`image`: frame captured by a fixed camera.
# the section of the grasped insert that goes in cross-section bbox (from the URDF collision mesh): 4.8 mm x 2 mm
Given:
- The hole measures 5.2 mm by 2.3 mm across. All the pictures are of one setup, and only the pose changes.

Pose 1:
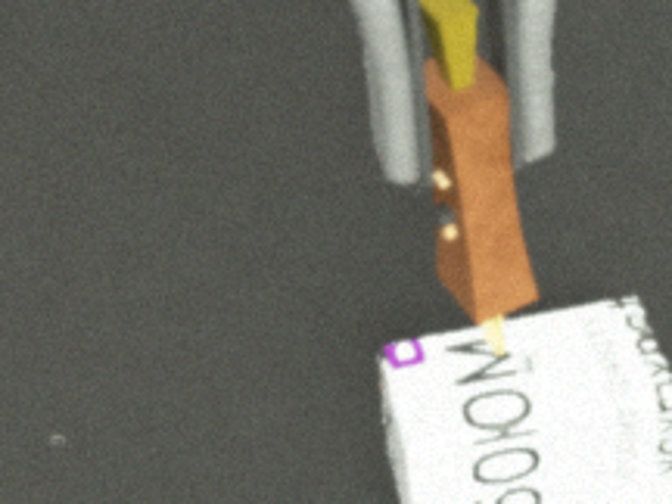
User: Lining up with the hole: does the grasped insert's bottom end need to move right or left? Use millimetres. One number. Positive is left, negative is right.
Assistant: -4.1
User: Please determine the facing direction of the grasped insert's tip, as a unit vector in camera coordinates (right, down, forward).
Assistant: [0.16, 0.84, 0.52]

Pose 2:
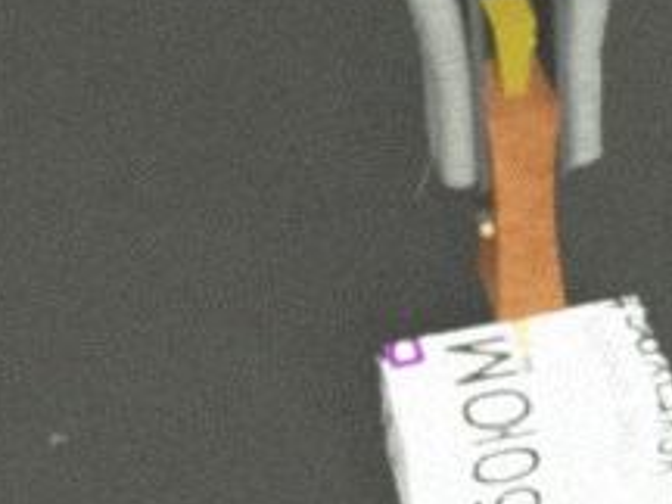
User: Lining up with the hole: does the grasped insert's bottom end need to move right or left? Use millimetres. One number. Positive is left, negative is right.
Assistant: 0.0
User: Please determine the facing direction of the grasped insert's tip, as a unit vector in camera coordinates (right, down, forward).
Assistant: [0.10, 0.84, 0.54]

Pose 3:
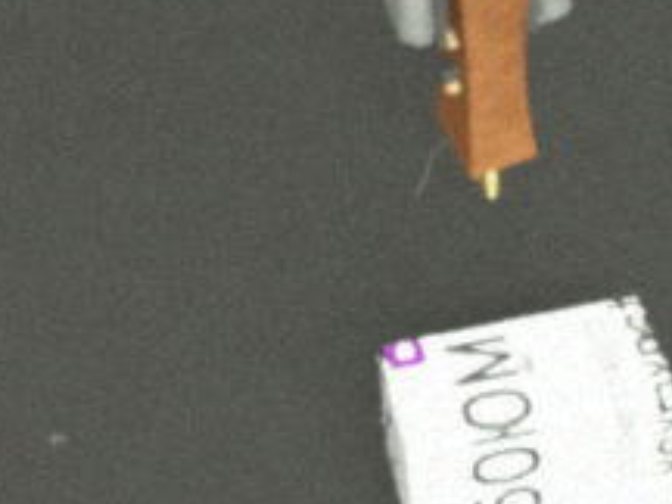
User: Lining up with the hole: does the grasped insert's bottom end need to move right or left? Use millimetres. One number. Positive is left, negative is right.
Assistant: -3.9
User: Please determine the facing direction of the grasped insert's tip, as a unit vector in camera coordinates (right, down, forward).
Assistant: [0.10, 0.72, 0.69]

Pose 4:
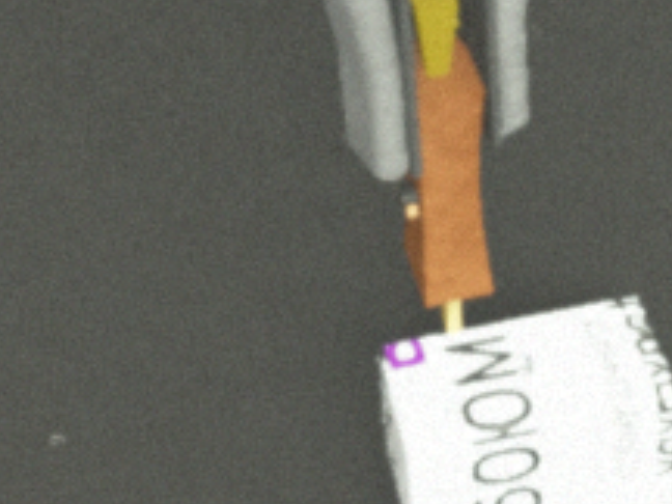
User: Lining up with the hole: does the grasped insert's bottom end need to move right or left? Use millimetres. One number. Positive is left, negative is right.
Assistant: -10.0
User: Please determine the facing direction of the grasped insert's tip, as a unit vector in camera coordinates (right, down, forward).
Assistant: [0.09, 0.82, 0.57]

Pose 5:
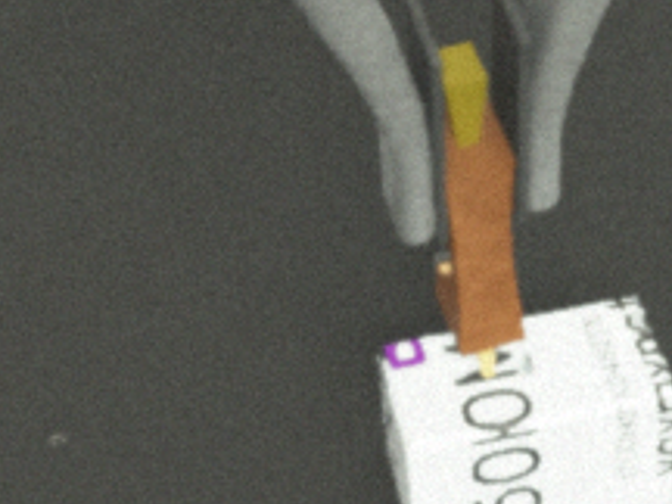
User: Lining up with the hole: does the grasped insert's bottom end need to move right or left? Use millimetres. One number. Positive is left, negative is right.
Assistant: -5.7
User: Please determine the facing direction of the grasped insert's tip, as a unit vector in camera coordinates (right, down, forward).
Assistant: [0.12, 0.77, 0.63]

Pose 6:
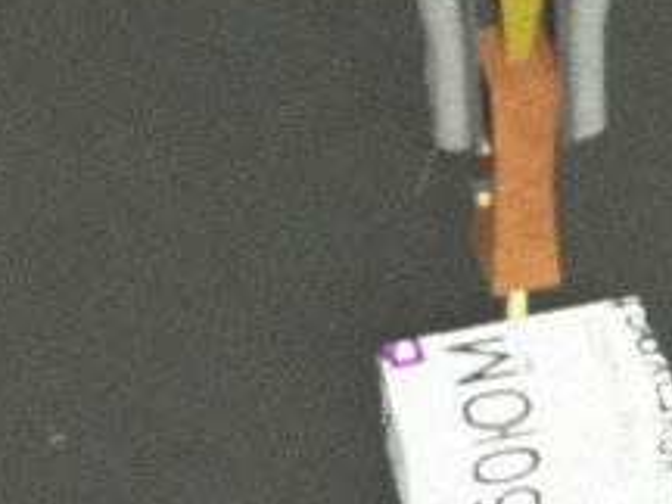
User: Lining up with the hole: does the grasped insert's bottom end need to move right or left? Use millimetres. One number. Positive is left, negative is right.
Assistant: -1.1
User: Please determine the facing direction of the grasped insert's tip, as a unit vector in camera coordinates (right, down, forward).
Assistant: [0.06, 0.84, 0.54]

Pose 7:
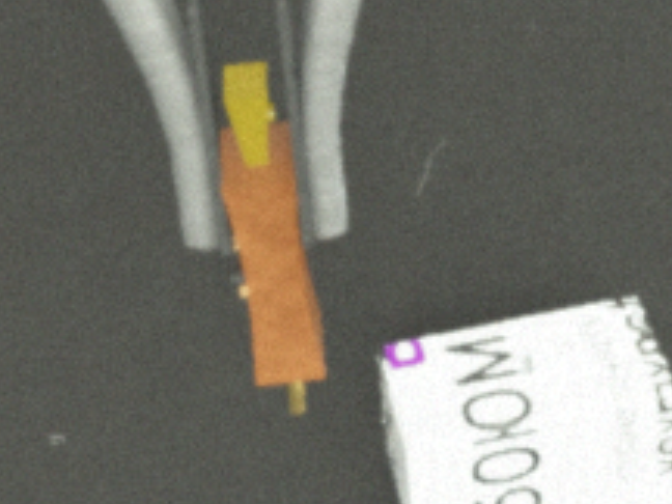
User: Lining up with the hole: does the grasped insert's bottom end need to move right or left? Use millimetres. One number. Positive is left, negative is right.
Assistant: -33.0
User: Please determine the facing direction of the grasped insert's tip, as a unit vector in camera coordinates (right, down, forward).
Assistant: [0.11, 0.82, 0.56]

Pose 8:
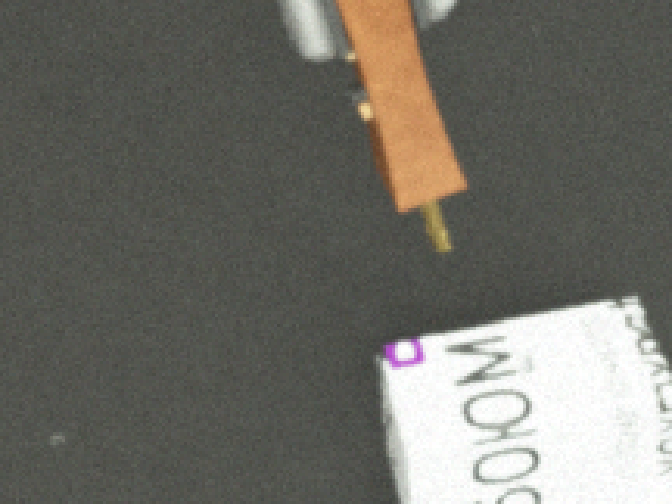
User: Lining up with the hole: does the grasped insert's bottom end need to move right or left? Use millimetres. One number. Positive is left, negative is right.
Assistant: -10.8
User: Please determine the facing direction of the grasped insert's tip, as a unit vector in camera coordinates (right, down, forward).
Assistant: [0.27, 0.88, 0.40]
